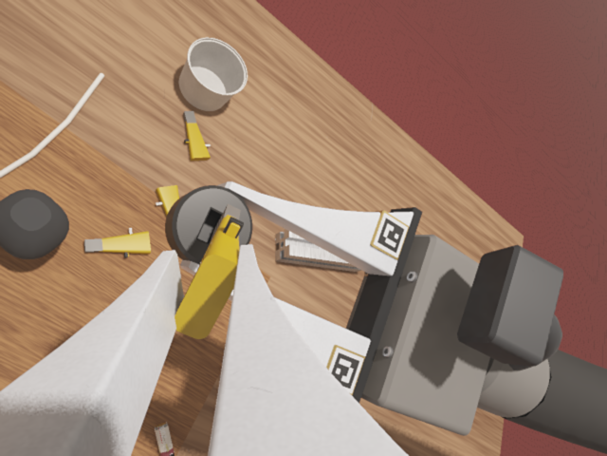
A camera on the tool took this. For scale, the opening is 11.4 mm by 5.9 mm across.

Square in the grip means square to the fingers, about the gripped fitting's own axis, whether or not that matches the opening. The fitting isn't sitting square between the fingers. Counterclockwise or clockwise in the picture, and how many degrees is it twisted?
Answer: Clockwise, 31.8°
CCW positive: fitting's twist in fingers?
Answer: -31.8°
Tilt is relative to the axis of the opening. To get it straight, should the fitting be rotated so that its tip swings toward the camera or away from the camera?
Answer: Toward the camera
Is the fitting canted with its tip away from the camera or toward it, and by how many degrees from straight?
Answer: Tip away from the camera, 26.7°
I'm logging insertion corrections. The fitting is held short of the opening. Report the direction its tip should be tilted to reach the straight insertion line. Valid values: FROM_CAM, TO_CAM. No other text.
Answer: TO_CAM
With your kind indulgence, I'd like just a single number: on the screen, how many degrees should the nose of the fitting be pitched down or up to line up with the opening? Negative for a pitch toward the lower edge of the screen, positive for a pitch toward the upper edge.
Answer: -17.5°
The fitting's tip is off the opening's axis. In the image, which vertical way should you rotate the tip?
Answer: Down
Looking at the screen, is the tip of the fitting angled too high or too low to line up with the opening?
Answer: Too high
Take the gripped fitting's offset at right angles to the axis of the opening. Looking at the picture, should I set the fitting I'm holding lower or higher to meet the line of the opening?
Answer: lower
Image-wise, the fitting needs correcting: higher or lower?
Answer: Lower
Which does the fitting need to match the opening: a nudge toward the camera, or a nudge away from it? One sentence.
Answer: It needs a nudge toward the camera.
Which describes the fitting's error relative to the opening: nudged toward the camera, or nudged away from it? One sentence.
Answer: It's nudged away from the camera.
